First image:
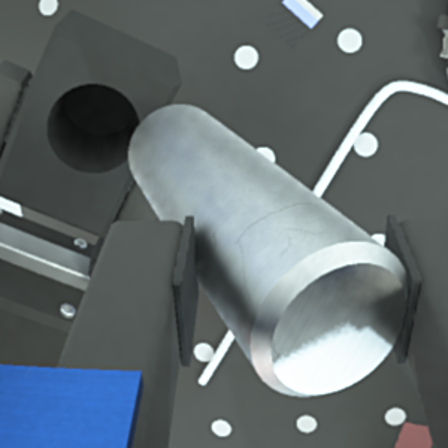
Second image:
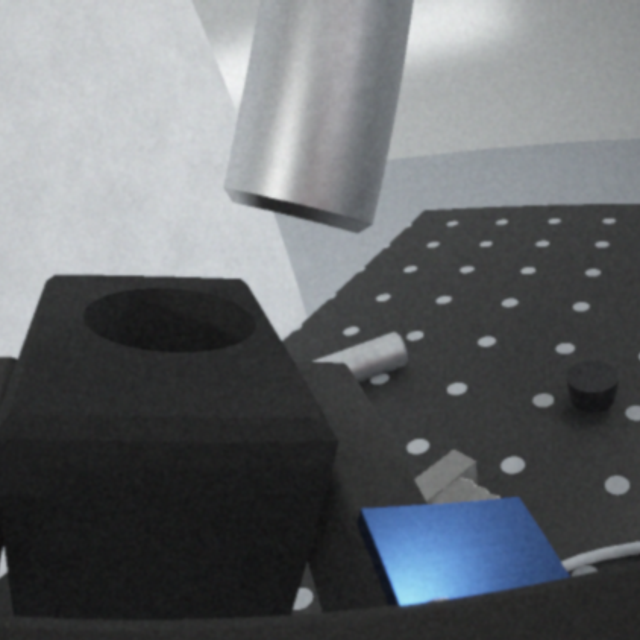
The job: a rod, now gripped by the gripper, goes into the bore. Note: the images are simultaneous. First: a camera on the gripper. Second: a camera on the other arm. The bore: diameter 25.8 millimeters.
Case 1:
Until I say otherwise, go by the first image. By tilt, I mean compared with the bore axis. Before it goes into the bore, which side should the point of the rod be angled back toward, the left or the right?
It should be angled back toward the right.
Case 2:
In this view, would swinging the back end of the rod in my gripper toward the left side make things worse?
No
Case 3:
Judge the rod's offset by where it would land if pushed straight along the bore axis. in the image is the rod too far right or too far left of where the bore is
too far right
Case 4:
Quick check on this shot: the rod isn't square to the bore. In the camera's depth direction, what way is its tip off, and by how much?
Away from the camera, 4°
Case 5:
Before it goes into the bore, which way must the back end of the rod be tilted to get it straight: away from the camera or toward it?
The back end must be tilted 4° away from the camera.
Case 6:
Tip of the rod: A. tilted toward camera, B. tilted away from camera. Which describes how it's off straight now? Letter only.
B
